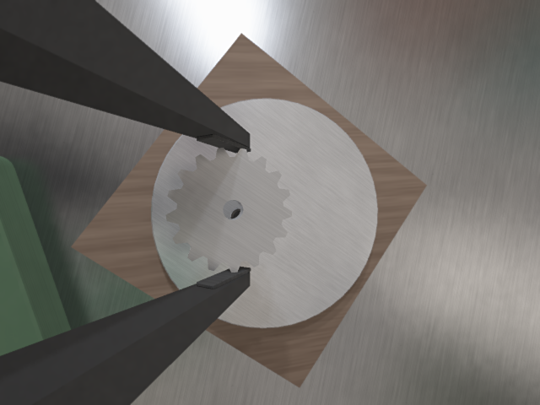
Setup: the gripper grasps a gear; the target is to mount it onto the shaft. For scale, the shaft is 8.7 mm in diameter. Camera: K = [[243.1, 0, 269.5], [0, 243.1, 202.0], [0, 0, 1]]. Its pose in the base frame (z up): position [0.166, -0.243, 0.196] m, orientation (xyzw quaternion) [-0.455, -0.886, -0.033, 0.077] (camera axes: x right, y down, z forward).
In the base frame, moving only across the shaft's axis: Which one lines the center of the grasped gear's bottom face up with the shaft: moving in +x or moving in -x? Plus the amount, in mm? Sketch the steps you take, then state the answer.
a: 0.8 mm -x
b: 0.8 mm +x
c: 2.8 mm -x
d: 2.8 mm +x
Move right ≈ 4.3 mm, along [-0.58, 0.81, 0.00]
Move down in the image ≈ 4.1 mm, along [0.81, 0.58, 0.00]
x: 4.3 × -0.58 + 4.1 × 0.81 = 0.8 mm
Final answer: b
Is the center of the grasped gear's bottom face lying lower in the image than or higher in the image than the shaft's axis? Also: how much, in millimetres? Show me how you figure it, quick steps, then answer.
Leading end at (231, 209), shaft at (239, 217)
Gap along the axis ≈ 10.1 mm
Pushed straight on, it lands at (231, 209)
Its miss has a component of 8.0 px up in the image
Scale that way ≈ 1.94 px/mm
Offset = 8.0 / 1.94 = 4.1 mm
Final answer: higher, 4.1 mm
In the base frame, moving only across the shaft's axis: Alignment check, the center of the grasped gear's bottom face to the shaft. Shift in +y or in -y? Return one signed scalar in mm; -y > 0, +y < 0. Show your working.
Move right ≈ 4.3 mm, along [-0.58, 0.81, 0.00]
Move down in the image ≈ 4.1 mm, along [0.81, 0.58, 0.00]
y: 4.3 × 0.81 + 4.1 × 0.58 = 5.9 mm
Final answer: -5.9
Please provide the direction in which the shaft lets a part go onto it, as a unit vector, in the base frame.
[0.00, 0.00, -1.00]
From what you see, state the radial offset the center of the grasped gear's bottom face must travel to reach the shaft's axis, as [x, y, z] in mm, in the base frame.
[0.8, 5.9, 0.0]
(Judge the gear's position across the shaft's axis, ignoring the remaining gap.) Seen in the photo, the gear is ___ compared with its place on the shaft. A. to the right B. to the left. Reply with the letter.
B
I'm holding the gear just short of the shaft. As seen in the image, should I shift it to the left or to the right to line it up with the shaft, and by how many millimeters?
To the right, 4.3 mm
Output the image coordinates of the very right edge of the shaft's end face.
(245, 217)
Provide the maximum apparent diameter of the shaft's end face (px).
13 px
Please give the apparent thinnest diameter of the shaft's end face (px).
12 px
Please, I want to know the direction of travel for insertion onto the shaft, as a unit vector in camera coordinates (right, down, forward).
[-0.17, 0.01, 0.99]
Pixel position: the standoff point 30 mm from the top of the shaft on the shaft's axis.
(242, 220)
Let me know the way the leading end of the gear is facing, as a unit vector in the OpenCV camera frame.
[-0.26, 0.00, 0.96]
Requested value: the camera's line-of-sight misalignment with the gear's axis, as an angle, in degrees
6 degrees
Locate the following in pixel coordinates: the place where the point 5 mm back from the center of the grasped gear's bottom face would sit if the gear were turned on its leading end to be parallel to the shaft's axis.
(231, 209)
